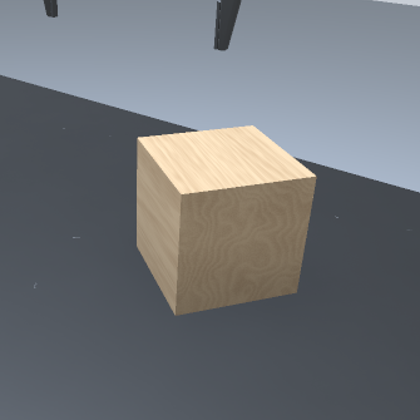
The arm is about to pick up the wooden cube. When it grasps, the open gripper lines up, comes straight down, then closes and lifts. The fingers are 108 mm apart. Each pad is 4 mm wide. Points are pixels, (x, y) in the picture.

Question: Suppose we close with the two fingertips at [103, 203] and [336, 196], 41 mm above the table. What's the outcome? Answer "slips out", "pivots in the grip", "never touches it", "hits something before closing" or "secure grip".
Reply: secure grip
